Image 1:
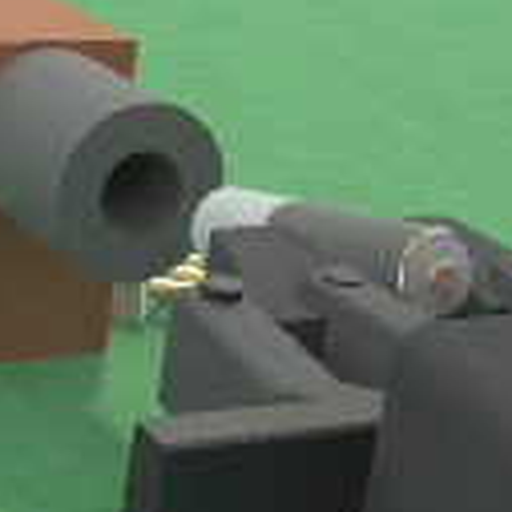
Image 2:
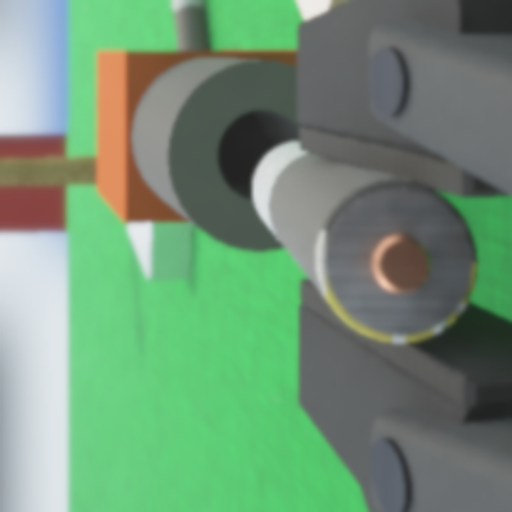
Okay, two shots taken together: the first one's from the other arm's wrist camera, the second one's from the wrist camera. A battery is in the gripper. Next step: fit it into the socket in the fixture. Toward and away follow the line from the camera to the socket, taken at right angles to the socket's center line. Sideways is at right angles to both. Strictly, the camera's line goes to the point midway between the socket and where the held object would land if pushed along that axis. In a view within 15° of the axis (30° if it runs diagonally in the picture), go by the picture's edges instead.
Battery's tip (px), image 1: (225, 228)
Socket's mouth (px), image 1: (141, 193)
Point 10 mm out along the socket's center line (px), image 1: (177, 215)
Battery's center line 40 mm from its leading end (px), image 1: (416, 270)
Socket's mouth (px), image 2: (261, 155)
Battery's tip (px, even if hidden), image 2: (301, 189)
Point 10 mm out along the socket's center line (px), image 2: (285, 164)
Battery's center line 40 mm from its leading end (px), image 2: (384, 251)
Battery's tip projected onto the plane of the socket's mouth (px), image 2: (242, 164)
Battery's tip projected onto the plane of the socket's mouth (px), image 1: (136, 175)

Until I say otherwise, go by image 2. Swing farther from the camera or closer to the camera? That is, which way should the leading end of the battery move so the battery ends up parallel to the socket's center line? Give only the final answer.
Closer

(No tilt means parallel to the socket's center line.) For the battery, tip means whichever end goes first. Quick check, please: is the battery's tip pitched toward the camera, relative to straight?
No

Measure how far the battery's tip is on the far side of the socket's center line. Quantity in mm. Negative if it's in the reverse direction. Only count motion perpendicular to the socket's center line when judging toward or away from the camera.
-2.0

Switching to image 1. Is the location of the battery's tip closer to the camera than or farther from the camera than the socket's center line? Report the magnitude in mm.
Closer, 2.3 mm

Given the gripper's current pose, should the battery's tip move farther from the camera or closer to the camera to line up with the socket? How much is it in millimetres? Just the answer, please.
Farther, 2.3 mm

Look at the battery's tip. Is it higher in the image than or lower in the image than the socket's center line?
Higher

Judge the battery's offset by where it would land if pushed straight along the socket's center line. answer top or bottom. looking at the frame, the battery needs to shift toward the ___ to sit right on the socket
bottom
